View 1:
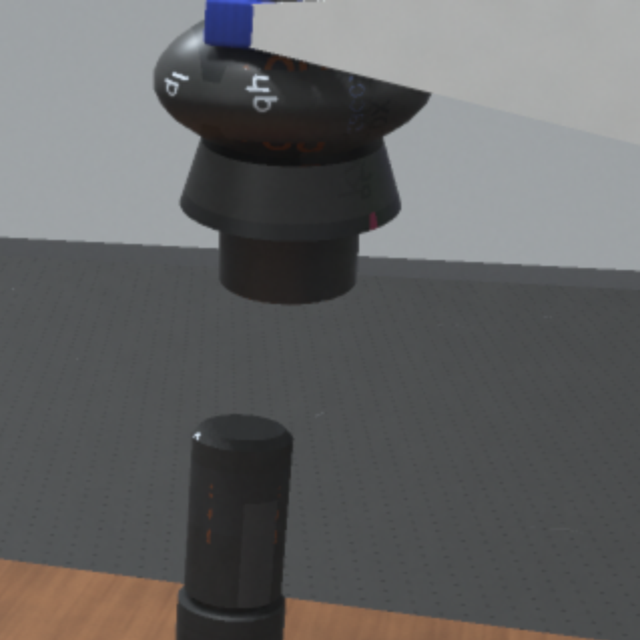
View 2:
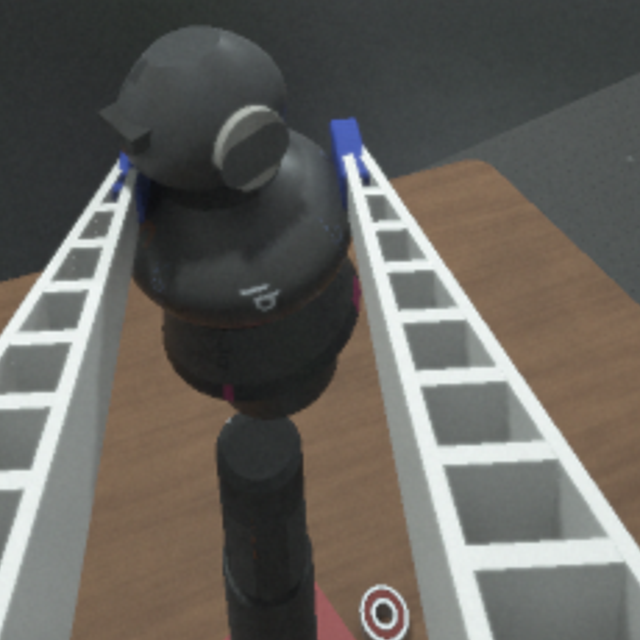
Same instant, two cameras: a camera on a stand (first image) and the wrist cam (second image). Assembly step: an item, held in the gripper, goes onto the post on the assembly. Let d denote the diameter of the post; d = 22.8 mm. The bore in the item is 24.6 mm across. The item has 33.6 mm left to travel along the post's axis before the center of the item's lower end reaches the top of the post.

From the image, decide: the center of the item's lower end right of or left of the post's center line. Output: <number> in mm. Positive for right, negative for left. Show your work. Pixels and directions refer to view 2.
Leading end at (277, 356), post at (258, 441)
Gap along the axis ≈ 33.6 mm
Pushed straight on, it lands at (284, 461)
Its miss has a component of 24.2 px right
Scale that way ≈ 3.9 px/mm
Offset = 24.2 / 3.9 = 6.2 mm
So: 6.2
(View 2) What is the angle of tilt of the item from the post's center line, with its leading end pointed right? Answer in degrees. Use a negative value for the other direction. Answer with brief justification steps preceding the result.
Leading end at (277, 356)
50 mm back along its center line: (226, 189)
If it were straight, that would be at (265, 178)
The difference has a component of 39.3 px left
At about 4.57 px/mm, that's 39.3 / 4.57 = 8.6 mm
Its top leans asin(8.6 / 50) = 10° that way, so its leading end points right
So: 10
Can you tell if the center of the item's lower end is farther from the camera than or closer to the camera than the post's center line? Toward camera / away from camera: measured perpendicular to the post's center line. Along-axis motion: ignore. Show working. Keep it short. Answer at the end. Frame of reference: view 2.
View 2: leading end at (277, 356), post at (258, 441)
View 1: leading end at (287, 278), post at (243, 427)
Let g be the gap along the axis, d the offset away from view 2's camera, and s the offset to the right in view 2
s ≈ 6.2 mm
In view 2 it looks 15.7 mm out along the axis: 0.6 g + 0.8 d - 0.02 s = 15.7
In view 1 it looks 33.1 mm out along the axis: 0.95 g + 0.12 d + 0.28 s = 33.1
Solving: g = 33.7 mm, d = -5.5 mm
So: closer
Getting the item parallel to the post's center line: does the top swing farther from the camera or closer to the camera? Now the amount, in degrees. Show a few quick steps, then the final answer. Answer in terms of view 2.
If it were straight, the item would be seen about 42° from end-on
It's seen about 41° from end-on
Its top leans 42 - 41 = 1° closer to the camera, so its leading end points farther from the camera
So: 1° farther
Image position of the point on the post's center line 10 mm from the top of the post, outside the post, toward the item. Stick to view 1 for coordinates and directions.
(246, 384)
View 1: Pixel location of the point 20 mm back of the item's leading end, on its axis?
(290, 190)
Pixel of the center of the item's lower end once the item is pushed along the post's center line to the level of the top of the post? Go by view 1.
(276, 424)
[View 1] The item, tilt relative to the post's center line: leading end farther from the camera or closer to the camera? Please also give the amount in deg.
10° farther
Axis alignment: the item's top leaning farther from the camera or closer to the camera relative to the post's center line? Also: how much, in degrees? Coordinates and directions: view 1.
10° closer
